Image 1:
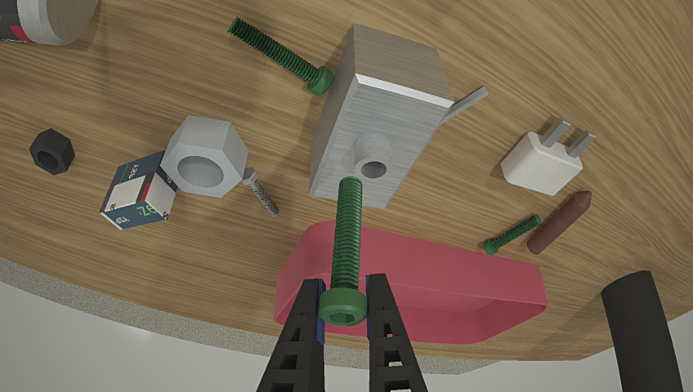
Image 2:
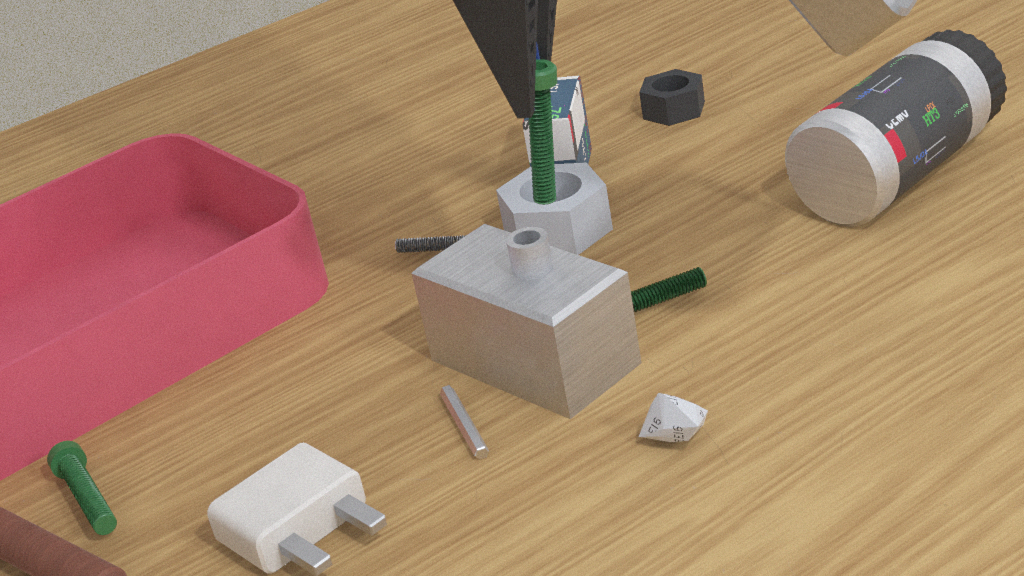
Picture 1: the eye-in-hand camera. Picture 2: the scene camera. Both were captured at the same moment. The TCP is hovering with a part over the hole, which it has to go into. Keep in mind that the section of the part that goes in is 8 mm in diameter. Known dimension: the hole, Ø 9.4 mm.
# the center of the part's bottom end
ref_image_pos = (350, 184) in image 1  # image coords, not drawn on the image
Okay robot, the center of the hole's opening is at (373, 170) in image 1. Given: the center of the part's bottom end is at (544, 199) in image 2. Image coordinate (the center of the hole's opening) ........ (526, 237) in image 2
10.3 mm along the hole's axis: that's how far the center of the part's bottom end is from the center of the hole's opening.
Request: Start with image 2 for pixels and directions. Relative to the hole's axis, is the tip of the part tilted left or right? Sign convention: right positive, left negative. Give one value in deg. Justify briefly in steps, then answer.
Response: Tip at (544, 199)
30 mm back along its center line: (540, 118)
If it were straight, that would be at (530, 119)
The difference has a component of 9.8 px right
At about 3.09 px/mm, that's 9.8 / 3.09 = 3.2 mm
Its tail end leans asin(3.2 / 30) = 6° that way, so its tip points left
=> -6
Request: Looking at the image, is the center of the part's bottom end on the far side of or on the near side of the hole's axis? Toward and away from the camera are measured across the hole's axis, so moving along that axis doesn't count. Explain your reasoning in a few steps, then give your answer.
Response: Image 2: tip at (544, 199), hole at (526, 237)
Image 1: tip at (350, 184), hole at (373, 170)
Let g be the gap along the axis, d the offset away from image 2's camera, and s the offset to the right in image 2
s ≈ 8.2 mm
In image 2 it looks 11.3 mm out along the axis: 0.87 g + 0.49 d = 11.3
In image 1 it looks -7.9 mm across the axis (right is positive): -0.9 d - 0.43 s = -7.9
Solving: g = 10.3 mm, d = 4.9 mm
=> Far side
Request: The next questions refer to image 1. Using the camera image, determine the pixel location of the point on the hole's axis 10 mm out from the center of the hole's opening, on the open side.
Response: (375, 191)
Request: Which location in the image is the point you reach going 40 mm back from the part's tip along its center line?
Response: (344, 290)
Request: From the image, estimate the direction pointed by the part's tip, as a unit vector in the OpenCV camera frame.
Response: [0.05, -0.73, 0.68]
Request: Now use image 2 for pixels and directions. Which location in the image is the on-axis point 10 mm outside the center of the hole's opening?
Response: (521, 211)
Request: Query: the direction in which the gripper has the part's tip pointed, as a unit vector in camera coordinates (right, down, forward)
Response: [0.06, 0.85, 0.52]
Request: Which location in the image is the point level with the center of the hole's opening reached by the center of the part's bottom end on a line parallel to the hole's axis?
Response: (549, 226)
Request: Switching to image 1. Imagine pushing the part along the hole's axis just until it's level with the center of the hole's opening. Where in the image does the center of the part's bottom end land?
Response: (350, 161)
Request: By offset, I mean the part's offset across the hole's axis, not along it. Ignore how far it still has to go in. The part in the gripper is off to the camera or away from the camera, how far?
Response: To the camera, 5.0 mm.
